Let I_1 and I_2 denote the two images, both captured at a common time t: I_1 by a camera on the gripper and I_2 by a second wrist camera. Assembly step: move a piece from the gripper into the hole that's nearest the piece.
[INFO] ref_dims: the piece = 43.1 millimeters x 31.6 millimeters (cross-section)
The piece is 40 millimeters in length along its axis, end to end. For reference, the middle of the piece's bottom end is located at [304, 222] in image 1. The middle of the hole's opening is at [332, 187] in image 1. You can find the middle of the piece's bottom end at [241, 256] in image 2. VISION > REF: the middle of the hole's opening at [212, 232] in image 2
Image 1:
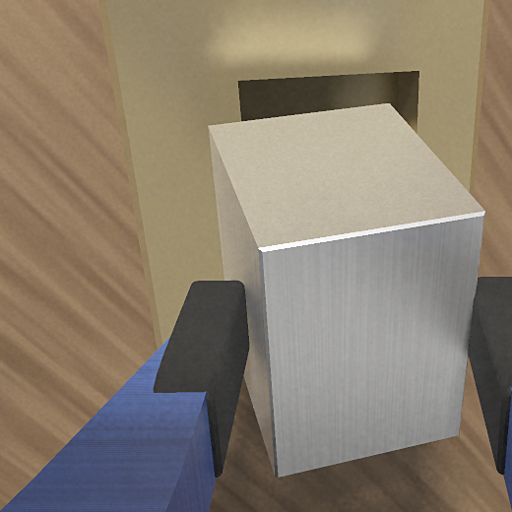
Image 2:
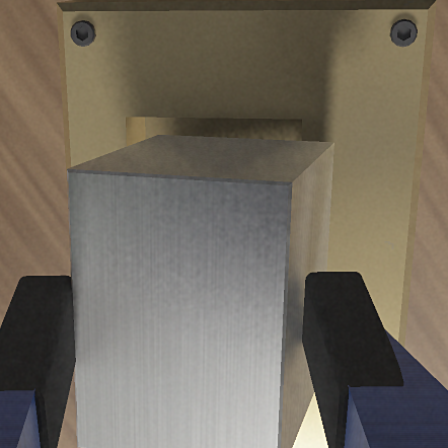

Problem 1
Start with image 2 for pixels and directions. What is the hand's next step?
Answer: Swing the piece's back end 10 degrees right, pivoting on its leading end. Shift the piece 7 mm left and 2 mm away from the camera. Then guide it straight in.
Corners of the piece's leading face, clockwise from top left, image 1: [210, 126], [386, 104], [380, 300], [231, 327]
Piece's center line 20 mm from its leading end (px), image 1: [335, 282]
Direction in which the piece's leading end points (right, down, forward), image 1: [-0.29, -0.56, 0.78]
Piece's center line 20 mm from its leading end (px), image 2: [211, 287]
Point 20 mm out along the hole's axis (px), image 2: [199, 264]
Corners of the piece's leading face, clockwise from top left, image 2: [161, 136], [332, 144], [319, 373], [162, 353]
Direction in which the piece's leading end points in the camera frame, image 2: [0.31, -0.28, 0.91]
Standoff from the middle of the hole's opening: 14 mm
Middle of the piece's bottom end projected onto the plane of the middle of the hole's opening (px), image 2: [246, 233]
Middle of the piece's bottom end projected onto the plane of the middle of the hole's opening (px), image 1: [297, 189]
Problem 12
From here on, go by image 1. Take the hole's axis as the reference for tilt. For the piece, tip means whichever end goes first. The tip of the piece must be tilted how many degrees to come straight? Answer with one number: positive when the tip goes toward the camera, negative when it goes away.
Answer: -5°
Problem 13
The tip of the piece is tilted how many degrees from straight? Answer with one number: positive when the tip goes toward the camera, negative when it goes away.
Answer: +5°
